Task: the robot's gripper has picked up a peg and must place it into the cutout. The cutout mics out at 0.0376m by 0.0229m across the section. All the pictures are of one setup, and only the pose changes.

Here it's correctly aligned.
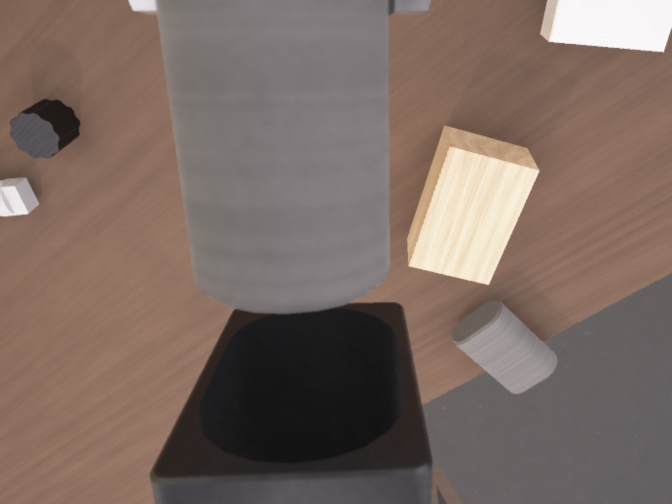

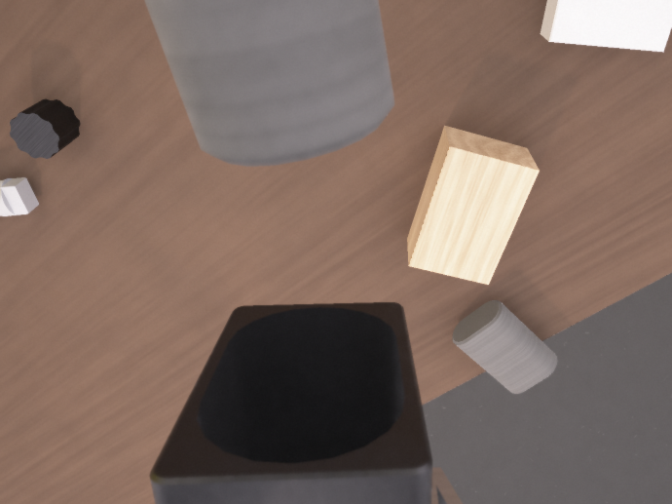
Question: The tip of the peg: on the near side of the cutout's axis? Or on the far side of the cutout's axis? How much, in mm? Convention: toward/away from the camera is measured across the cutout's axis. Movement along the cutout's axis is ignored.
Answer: Far side, 3.1 mm
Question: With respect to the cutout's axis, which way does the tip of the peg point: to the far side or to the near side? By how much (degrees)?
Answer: Far side, 12°
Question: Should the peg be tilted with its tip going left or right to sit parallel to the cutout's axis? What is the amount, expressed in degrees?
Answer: Left, 11°
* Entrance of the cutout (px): (308, 366)
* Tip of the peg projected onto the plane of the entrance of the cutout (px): (311, 354)
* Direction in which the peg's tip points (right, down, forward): [0.17, 0.80, 0.58]
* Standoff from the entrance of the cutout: 30.6 mm

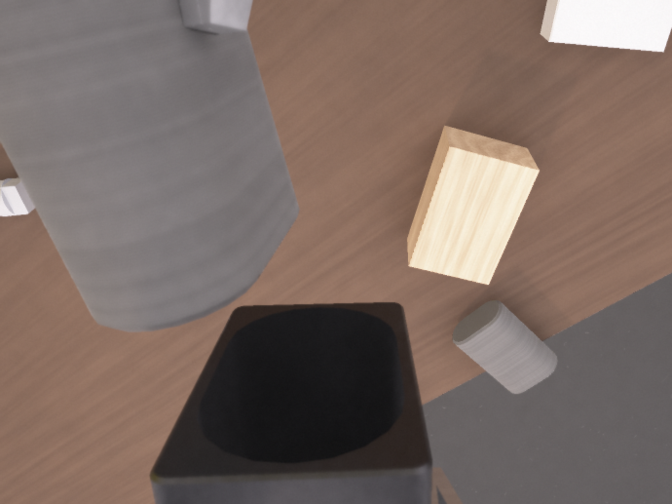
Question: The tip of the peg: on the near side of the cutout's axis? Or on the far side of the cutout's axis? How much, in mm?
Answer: Far side, 7.4 mm
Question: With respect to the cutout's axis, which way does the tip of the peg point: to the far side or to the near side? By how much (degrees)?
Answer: Far side, 4°
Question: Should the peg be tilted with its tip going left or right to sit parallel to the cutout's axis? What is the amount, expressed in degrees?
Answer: Left, 12°
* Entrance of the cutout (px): (308, 366)
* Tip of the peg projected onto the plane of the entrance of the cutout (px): (222, 349)
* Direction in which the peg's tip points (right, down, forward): [0.20, 0.86, 0.47]
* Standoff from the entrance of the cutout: 12.4 mm

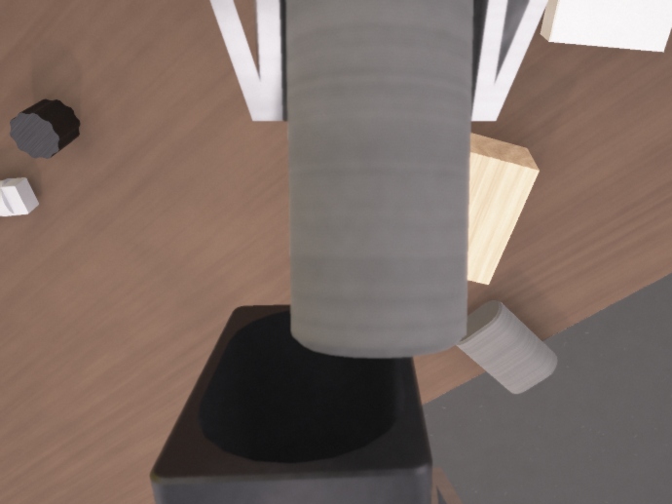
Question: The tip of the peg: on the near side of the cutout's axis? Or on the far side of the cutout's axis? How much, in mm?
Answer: Far side, 1.3 mm
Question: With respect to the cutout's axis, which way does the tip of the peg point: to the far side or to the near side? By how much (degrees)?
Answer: Near side, 15°
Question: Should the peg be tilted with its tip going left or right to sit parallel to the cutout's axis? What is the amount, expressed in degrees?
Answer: Right, 2°
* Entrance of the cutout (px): (308, 366)
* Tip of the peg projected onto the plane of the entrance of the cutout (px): (377, 357)
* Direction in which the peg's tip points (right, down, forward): [0.00, 0.99, 0.12]
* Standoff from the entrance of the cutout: 4.2 mm

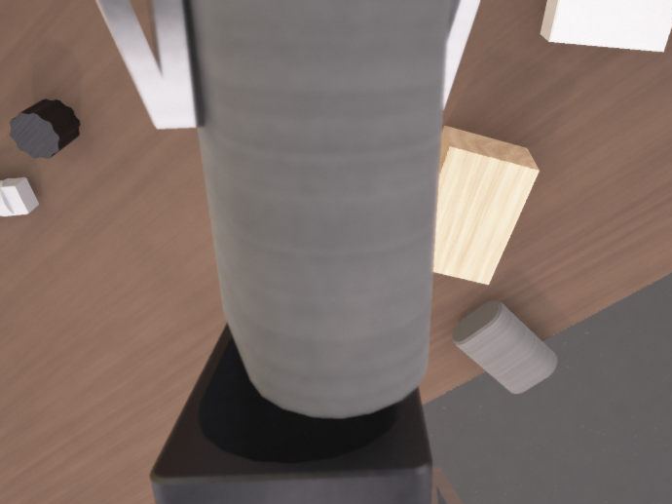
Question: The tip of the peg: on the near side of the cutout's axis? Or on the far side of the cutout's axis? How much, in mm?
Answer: Near side, 0.4 mm
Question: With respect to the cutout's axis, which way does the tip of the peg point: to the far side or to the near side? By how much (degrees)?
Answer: Far side, 7°
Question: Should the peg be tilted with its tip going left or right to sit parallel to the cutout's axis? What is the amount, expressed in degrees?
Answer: 0°
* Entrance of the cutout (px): (308, 366)
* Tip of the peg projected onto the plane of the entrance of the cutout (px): (320, 366)
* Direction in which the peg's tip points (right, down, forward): [-0.02, 0.88, 0.48]
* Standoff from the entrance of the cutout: 4.6 mm
